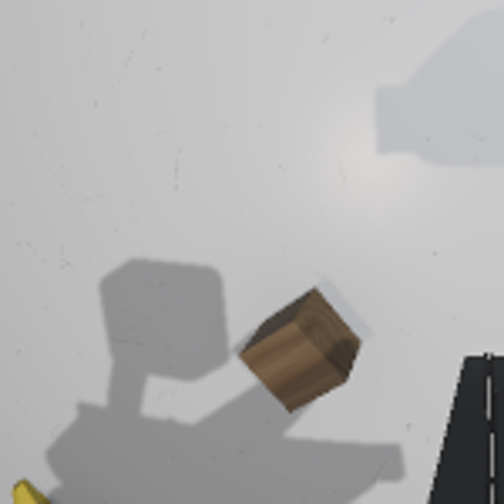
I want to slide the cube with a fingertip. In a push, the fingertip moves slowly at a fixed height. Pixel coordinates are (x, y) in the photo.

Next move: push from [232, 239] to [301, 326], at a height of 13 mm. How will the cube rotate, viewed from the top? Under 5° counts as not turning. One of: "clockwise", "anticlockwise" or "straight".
clockwise
